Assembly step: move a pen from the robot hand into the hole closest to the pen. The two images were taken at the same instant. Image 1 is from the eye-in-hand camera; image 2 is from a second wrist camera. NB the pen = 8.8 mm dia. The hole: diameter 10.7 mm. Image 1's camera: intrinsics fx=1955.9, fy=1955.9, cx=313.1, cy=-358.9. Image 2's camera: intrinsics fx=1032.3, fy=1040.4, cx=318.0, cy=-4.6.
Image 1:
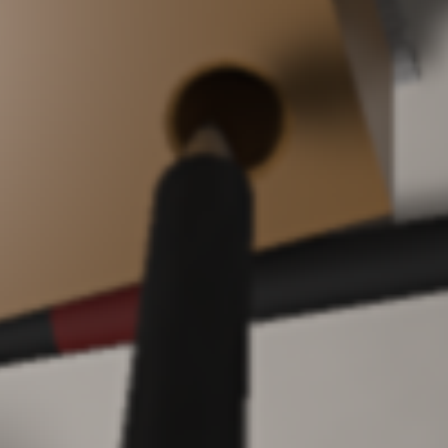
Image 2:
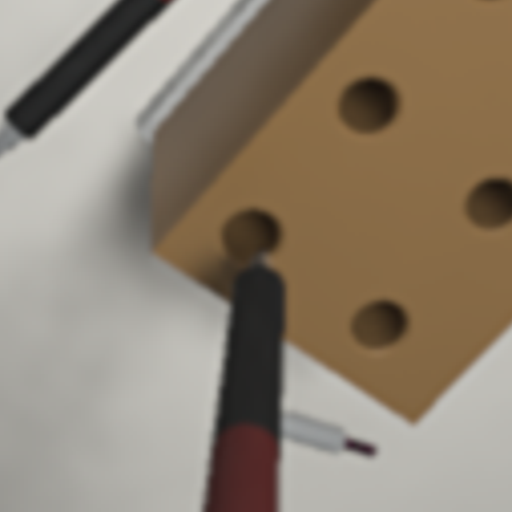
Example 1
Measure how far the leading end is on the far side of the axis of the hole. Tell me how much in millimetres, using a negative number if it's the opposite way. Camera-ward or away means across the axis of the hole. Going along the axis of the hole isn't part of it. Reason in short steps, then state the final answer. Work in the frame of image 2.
Image 2: leading end at (262, 249), hole at (251, 238)
Image 1: leading end at (210, 124), hole at (228, 122)
Let g be the gap along the axis, d the offset away from image 2's camera, and s the offset to the right in image 2
s ≈ 1.7 mm
In image 2 it looks 2.2 mm out along the axis: 0.52 g + 0.85 d - 0.01 s = 2.2
In image 1 it looks 0.6 mm out along the axis: 0.3 g - 0.94 d - 0.14 s = 0.6
Solving: g = 3.8 mm, d = 0.3 mm
Final answer: 0.3
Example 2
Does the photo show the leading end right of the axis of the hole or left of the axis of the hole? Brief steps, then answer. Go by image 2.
Leading end at (262, 249), hole at (251, 238)
Gap along the axis ≈ 3.7 mm
Pushed straight in, it lands at (260, 238)
Its miss has a component of 9.3 px right
Scale that way ≈ 5.61 px/mm
Offset = 9.3 / 5.61 = 1.7 mm
Final answer: Right
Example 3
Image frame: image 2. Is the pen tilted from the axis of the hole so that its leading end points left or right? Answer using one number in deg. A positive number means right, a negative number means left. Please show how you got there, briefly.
Leading end at (262, 249)
50 mm back along its center line: (247, 426)
If it were straight, that would be at (300, 457)
The difference has a component of 46.1 px left
At about 7.79 px/mm, that's 46.1 / 7.79 = 5.9 mm
Its rear end leans asin(5.9 / 50) = 7° that way, so its leading end points right
Final answer: 7
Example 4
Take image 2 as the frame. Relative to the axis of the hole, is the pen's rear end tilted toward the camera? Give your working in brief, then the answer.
If it were straight, the pen would be seen about 32° from end-on
It's seen about 26° from end-on
Its rear end leans 32 - 26 = 6° toward the camera, so its leading end points away from the camera
Final answer: Yes
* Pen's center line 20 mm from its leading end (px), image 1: (201, 233)
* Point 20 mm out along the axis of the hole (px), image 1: (207, 194)
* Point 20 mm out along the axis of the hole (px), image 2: (262, 304)
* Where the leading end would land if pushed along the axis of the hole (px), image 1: (213, 112)
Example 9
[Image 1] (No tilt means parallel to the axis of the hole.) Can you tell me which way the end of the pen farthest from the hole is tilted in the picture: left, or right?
Right
